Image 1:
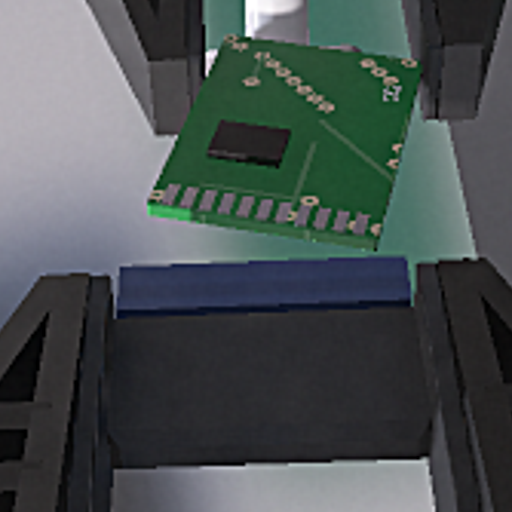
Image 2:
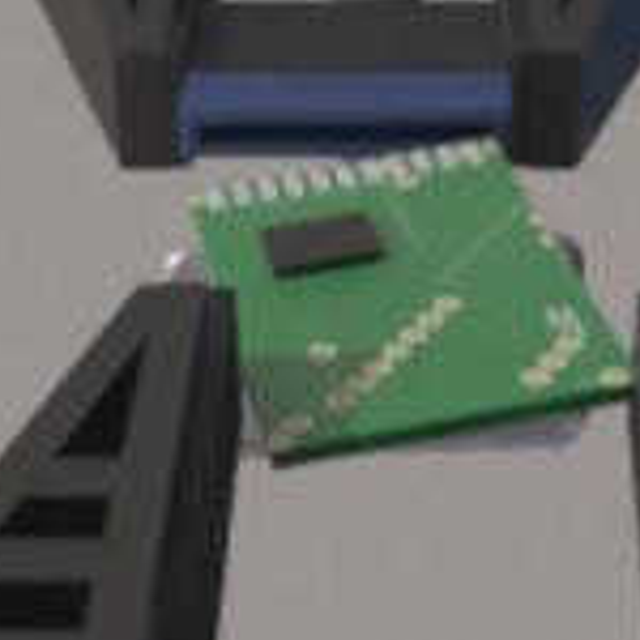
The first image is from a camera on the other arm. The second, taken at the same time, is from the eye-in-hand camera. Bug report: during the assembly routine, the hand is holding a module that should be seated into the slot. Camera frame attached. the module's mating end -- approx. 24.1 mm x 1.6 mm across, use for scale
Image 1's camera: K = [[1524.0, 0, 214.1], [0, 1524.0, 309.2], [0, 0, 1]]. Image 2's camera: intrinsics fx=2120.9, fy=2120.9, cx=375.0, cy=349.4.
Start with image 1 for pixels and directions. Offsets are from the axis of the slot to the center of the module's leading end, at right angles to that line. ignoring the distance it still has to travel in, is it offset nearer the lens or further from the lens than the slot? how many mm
further from the lens, 2 mm

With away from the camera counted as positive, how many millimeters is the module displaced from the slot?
2 mm

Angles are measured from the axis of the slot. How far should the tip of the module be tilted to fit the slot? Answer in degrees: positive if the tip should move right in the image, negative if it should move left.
+13°
